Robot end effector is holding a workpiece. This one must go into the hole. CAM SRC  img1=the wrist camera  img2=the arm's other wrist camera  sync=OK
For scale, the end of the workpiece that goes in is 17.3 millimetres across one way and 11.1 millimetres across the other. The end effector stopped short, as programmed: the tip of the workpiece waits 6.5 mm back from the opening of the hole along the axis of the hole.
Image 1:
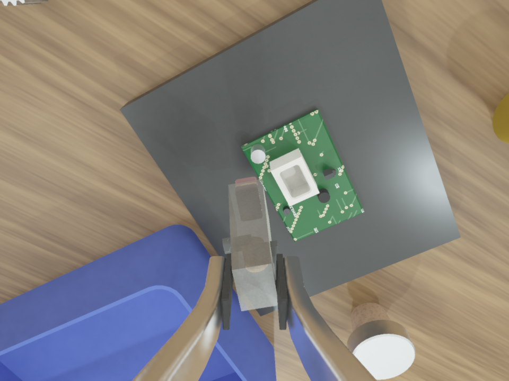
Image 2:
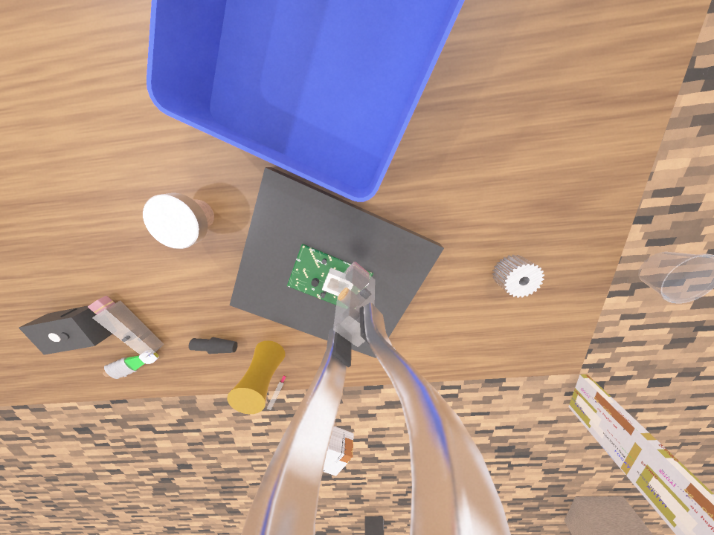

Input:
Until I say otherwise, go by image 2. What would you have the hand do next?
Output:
Swing the workpiece's rear end 2° to the near side, pivoting on its tip. Twist it 18° counterclockwise, as seen from its rear end. Shift the workpiece 15.5 mm left and 20.1 mm to the far side. Then push it straight in.
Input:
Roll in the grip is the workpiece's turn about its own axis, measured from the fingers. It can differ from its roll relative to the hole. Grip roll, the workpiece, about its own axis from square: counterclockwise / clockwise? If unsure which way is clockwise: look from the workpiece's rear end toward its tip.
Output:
counterclockwise
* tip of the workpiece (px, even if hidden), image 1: [248, 192]
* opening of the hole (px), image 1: [295, 182]
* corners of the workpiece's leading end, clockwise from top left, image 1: [235, 179], [255, 176], [260, 204], [241, 207]
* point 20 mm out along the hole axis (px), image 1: [299, 199]
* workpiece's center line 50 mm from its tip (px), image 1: [252, 244]
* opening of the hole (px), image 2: [337, 286]
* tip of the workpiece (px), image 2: [358, 271]
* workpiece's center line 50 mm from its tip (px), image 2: [355, 304]
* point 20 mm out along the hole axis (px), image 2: [335, 297]
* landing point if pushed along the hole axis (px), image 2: [358, 268]
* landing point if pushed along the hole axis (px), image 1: [248, 186]
